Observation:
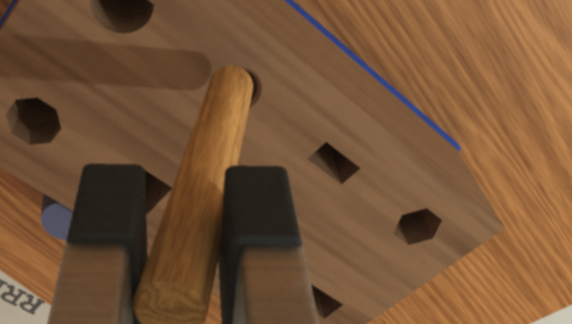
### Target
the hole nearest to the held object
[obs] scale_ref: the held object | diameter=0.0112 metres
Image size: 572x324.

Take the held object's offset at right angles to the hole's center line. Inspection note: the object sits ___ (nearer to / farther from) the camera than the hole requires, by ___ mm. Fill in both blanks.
Nearer to, 5.1 mm
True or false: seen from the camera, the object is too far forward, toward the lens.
True
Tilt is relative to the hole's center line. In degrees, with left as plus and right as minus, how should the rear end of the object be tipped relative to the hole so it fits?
-8.4°
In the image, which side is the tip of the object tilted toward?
Right
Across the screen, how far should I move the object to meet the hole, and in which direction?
1.3 mm to the right
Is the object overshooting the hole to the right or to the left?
left
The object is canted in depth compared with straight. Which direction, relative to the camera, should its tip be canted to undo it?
Toward the camera
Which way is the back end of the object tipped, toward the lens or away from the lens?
Toward the lens
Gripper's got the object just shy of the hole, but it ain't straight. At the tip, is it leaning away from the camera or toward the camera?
Away
